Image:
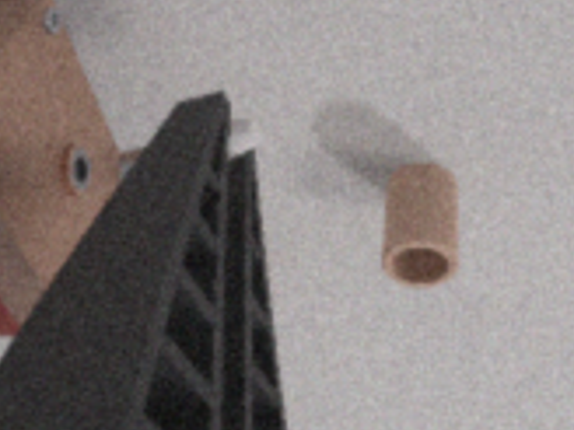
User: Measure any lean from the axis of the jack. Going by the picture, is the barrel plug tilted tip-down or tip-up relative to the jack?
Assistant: tip-down
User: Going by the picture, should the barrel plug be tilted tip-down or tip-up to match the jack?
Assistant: tip-up
